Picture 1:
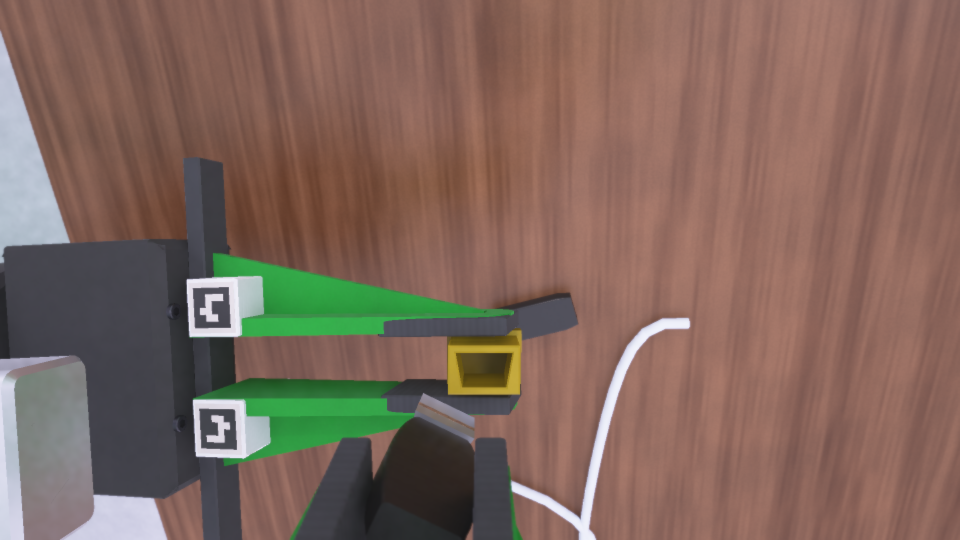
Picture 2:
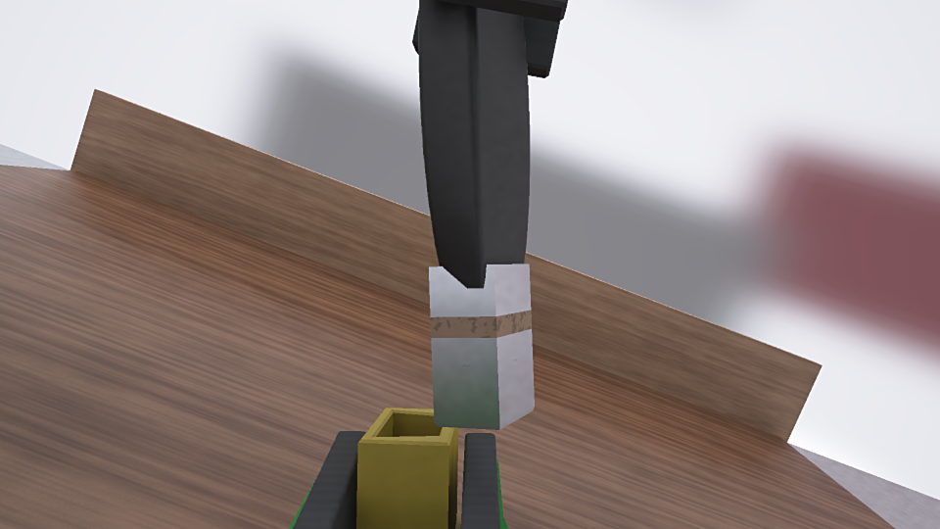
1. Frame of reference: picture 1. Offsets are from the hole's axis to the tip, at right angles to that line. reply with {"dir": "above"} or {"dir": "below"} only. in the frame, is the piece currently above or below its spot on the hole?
{"dir": "below"}
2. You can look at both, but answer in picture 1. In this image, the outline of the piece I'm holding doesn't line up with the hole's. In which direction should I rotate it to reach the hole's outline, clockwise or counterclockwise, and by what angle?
Counterclockwise, 25.7°.
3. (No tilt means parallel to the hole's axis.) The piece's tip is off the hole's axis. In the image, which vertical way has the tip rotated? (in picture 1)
Down
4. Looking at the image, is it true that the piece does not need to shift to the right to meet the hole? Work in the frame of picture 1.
No
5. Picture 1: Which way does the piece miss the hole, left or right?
left
